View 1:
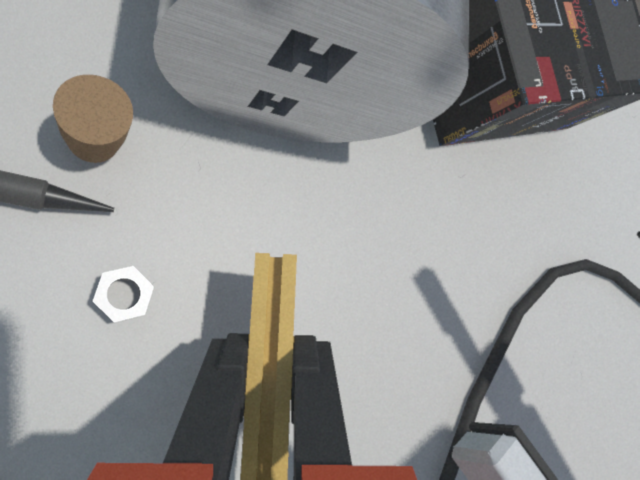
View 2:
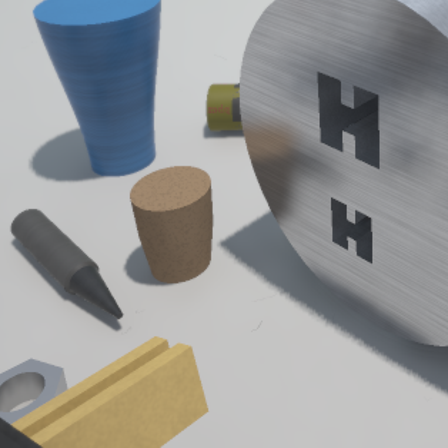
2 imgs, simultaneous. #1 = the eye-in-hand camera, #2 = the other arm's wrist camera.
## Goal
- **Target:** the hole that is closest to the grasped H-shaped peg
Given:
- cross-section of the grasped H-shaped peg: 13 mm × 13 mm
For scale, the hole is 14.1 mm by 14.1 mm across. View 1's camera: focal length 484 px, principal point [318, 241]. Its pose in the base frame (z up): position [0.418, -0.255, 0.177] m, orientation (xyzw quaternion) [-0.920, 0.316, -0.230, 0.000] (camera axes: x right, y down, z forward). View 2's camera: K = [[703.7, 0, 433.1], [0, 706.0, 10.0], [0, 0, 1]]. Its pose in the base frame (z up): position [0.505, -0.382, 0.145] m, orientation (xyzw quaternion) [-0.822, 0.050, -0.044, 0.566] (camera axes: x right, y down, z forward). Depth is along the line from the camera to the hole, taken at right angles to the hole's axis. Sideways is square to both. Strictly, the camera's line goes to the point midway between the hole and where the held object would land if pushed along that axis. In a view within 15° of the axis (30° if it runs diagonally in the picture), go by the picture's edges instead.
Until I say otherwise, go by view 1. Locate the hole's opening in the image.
[272, 103]

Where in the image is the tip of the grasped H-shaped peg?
[276, 258]

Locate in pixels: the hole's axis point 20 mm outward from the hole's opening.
[267, 158]

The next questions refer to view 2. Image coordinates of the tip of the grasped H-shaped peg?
[181, 372]

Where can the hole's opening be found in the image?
[351, 230]

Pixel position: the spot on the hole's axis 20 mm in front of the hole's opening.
[293, 273]

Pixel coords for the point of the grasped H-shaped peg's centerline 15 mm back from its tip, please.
[107, 422]

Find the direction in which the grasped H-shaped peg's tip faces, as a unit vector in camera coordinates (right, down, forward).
[0.59, -0.19, 0.78]

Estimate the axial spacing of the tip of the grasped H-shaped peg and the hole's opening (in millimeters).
53.8 mm

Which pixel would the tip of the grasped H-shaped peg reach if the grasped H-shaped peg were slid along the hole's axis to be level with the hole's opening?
[367, 230]

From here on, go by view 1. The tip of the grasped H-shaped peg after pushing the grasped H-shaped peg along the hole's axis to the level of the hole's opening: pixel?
[290, 105]

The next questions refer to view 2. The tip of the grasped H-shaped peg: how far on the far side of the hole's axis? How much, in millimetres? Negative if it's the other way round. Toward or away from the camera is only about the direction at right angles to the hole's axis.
-5.5

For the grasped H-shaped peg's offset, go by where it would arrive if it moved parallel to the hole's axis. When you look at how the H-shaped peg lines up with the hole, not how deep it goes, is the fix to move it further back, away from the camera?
Yes

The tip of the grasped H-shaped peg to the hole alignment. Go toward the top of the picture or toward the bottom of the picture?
Up

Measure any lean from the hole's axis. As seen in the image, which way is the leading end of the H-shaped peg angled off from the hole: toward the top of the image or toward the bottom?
bottom

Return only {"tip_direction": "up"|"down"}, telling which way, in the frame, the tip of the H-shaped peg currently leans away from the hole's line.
{"tip_direction": "down"}

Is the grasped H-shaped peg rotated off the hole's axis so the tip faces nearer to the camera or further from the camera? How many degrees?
Further, 4°

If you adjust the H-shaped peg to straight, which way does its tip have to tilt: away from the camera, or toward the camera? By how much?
Toward the camera, 4 degrees

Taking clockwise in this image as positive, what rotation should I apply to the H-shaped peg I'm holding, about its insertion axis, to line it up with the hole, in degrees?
+21°

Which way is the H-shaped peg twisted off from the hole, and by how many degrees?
Counterclockwise, 21°
